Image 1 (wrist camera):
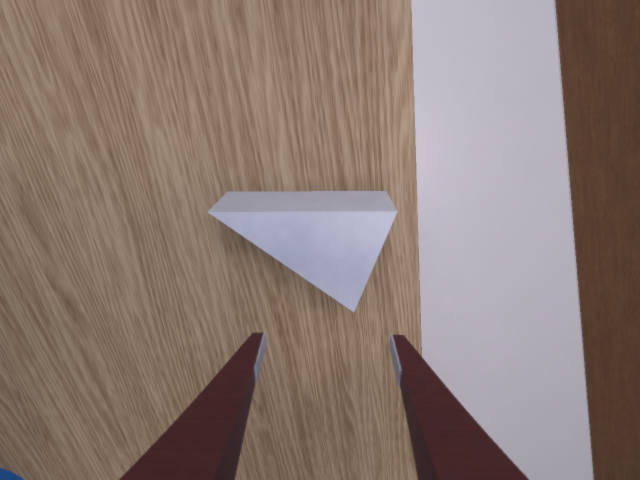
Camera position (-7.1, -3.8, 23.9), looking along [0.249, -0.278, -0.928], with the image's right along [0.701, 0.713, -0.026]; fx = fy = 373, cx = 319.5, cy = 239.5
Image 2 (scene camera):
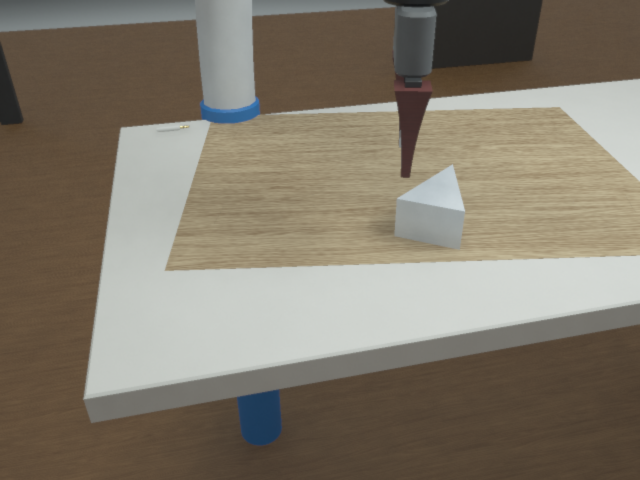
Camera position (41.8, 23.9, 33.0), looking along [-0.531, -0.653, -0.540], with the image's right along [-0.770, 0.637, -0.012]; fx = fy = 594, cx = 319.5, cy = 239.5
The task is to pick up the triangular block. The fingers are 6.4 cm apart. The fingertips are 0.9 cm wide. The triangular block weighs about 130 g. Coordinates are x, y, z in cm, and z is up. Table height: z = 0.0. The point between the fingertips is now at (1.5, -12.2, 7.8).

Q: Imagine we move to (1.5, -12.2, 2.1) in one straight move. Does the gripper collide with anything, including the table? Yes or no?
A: No

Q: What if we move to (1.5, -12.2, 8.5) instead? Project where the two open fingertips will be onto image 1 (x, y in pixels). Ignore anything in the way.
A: (264, 347) and (391, 349)

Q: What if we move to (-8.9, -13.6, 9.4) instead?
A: (58, 232) and (208, 233)
